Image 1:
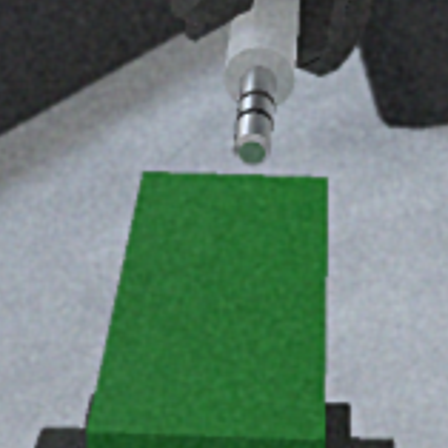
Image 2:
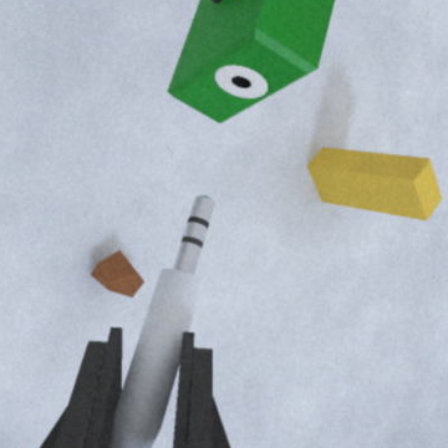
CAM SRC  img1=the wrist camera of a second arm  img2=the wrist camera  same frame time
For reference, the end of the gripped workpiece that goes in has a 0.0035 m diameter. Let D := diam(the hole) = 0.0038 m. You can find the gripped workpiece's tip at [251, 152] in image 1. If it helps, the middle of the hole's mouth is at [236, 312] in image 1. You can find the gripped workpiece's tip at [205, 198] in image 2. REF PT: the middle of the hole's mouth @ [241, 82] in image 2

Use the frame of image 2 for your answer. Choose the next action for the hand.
It's lined up and straight, so guide it straight in.
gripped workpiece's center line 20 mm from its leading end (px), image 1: [262, 51]
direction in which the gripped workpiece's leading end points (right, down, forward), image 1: [-0.04, 0.48, -0.88]
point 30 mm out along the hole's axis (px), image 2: [195, 232]
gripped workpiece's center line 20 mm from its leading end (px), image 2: [170, 314]
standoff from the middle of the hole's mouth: 23.7 mm
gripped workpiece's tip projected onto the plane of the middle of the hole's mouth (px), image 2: [241, 82]
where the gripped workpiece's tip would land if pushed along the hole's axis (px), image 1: [236, 312]
